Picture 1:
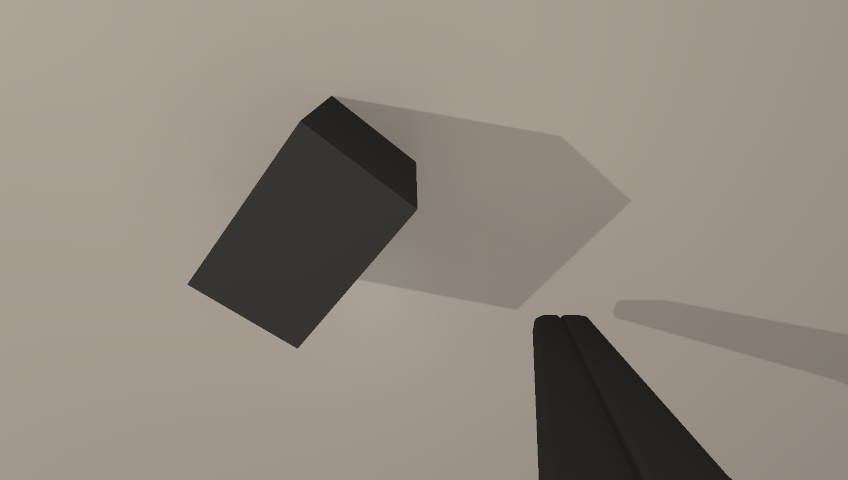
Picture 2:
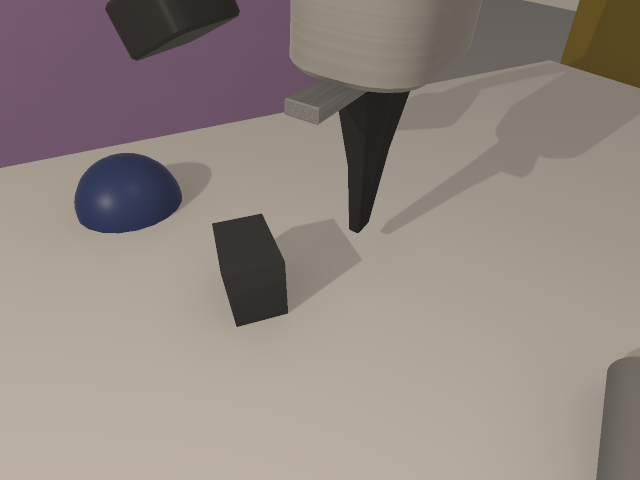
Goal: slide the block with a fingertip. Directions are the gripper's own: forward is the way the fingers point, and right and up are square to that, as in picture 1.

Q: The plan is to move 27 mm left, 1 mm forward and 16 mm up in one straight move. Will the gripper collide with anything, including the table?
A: No

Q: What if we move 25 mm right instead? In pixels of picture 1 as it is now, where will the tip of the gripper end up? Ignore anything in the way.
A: (654, 322)

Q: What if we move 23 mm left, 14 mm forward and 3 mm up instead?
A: (465, 283)

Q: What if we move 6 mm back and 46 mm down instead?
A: (540, 456)

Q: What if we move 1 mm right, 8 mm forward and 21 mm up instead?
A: (565, 236)

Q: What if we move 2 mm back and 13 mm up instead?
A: (569, 285)
